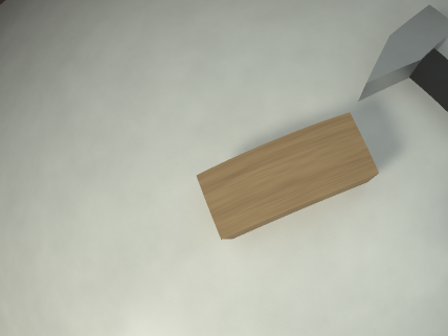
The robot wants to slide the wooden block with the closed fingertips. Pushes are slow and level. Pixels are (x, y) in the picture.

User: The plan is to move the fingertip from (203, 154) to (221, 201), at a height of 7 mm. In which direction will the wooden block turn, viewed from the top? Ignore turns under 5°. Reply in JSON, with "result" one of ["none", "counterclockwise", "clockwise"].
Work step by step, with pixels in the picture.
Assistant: In the picture, it goes mostly down.
The center of mass is at (287, 176).
The push's line passes left of the center of mass.
Pushing down, left of the center of mass, turns it counterclockwise.
Answer: {"result": "counterclockwise"}
